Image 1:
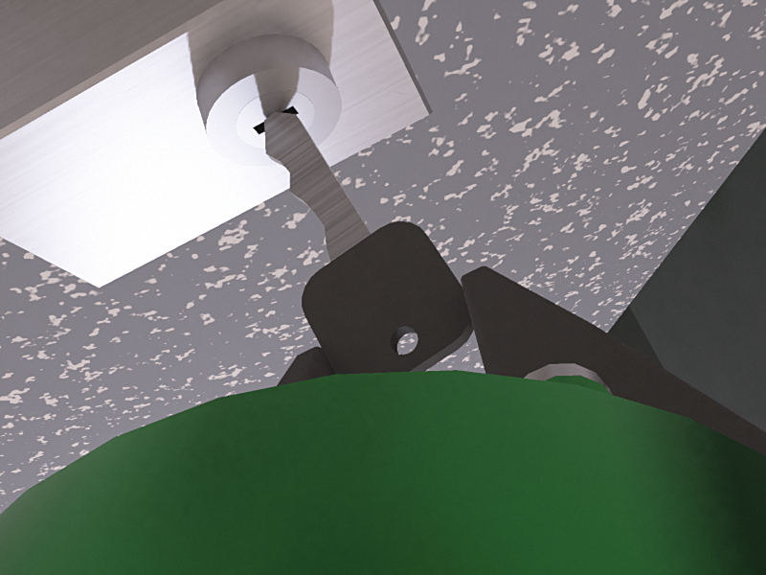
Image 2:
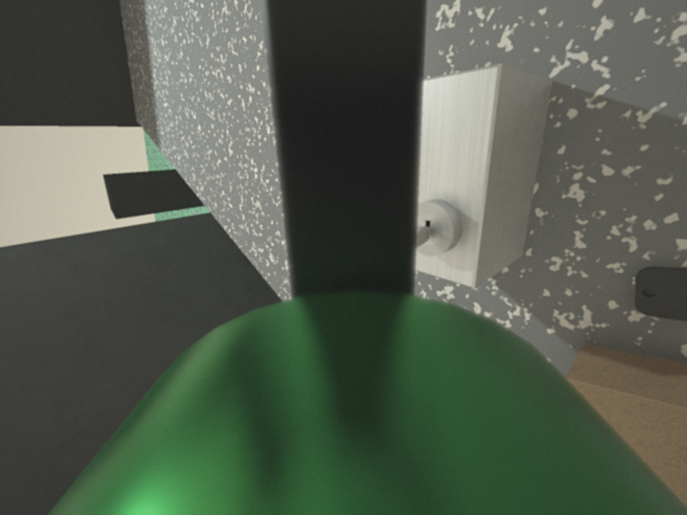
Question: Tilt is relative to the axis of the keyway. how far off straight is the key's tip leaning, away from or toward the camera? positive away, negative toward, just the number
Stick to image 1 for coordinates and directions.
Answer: +2°
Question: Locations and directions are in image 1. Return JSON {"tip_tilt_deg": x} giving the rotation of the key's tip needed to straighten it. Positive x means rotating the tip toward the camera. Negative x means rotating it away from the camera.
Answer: {"tip_tilt_deg": 2}
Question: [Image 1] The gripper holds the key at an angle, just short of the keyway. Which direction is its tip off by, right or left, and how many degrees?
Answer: Left, 9 degrees
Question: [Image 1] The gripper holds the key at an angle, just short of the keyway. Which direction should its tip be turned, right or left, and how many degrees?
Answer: Right, 9 degrees
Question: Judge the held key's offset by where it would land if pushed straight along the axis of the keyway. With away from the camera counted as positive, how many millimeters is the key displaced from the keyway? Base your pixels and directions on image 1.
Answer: -0.8 mm
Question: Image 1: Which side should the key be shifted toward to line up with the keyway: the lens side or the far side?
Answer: the far side
